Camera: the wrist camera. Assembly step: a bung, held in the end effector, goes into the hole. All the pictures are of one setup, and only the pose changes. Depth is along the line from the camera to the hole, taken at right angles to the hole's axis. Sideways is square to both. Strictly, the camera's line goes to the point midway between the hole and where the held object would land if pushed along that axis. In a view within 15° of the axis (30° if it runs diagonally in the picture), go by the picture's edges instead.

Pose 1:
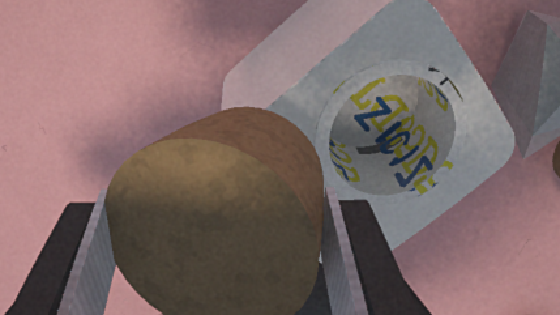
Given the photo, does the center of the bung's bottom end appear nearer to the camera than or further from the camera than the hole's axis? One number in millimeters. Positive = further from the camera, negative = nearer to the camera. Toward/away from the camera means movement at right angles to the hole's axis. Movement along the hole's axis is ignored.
-12.6
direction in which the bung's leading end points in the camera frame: [0.26, -0.33, 0.91]

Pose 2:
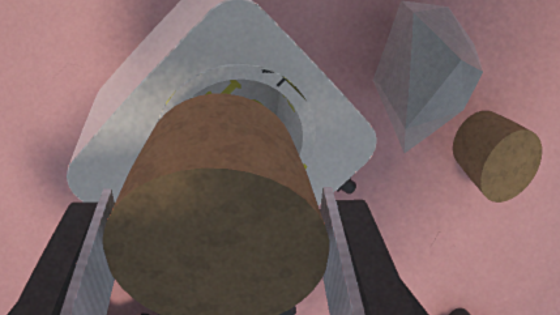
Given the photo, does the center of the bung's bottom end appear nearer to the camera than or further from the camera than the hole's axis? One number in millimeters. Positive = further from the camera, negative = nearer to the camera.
-6.5
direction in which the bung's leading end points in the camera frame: [-0.03, -0.54, 0.84]

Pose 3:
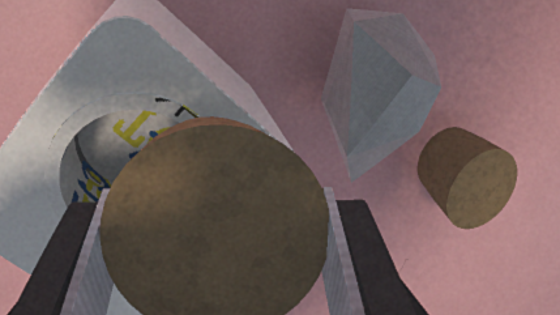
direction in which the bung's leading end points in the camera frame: [-0.13, -0.20, 0.97]

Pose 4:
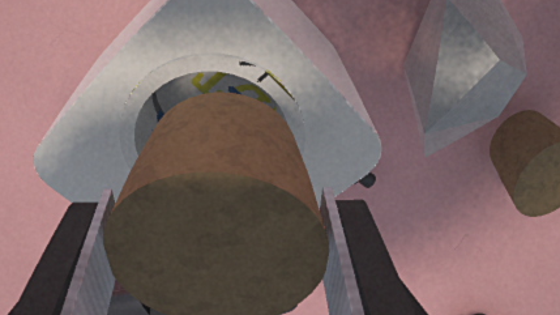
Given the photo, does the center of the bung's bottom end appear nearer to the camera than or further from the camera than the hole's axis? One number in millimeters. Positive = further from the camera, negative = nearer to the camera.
-0.7
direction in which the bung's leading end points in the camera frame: [0.00, -0.56, 0.83]

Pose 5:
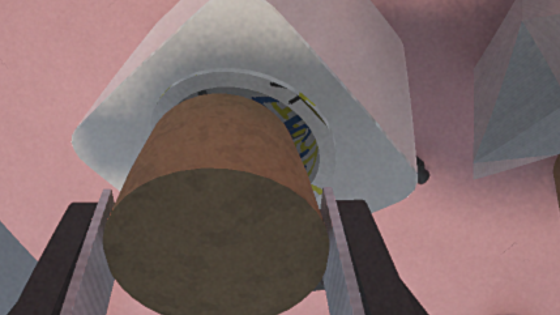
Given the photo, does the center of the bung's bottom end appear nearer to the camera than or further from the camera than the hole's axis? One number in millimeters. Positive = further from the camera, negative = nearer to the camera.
-0.6
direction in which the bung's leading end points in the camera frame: [-0.03, -0.54, 0.84]

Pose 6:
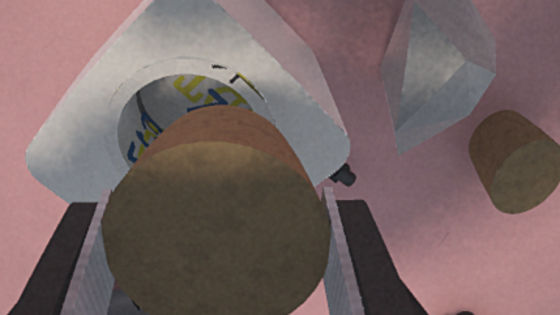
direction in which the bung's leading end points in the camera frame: [-0.01, -0.36, 0.93]

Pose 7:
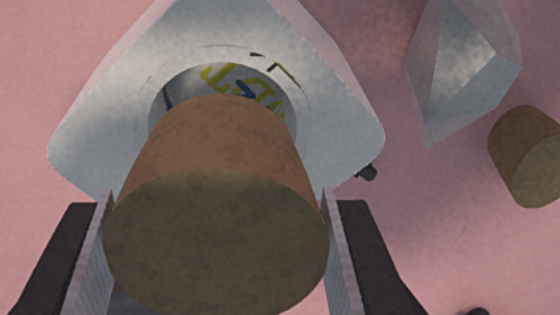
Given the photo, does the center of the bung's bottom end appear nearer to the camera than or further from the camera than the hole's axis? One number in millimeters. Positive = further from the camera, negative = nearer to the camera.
0.0
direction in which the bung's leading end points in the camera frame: [-0.03, -0.54, 0.84]
